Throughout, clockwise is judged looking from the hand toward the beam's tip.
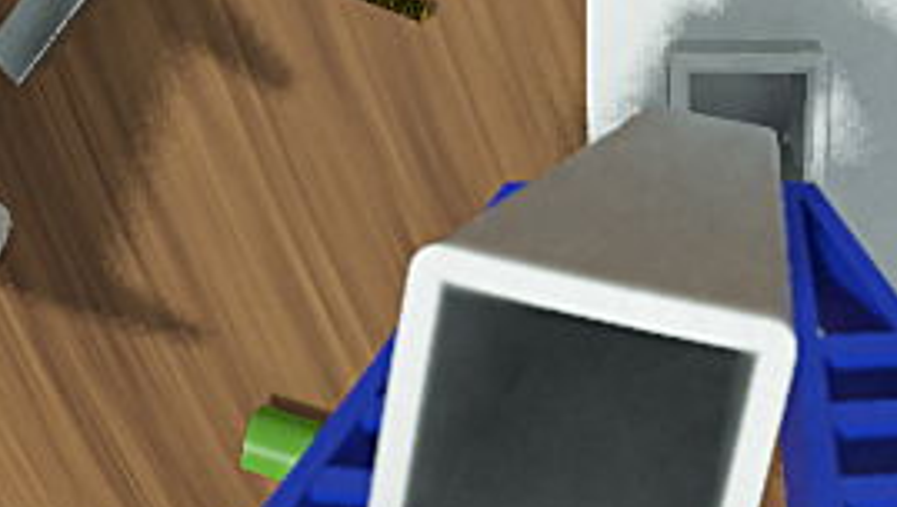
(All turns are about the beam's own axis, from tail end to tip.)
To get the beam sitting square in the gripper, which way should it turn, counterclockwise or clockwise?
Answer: Counterclockwise
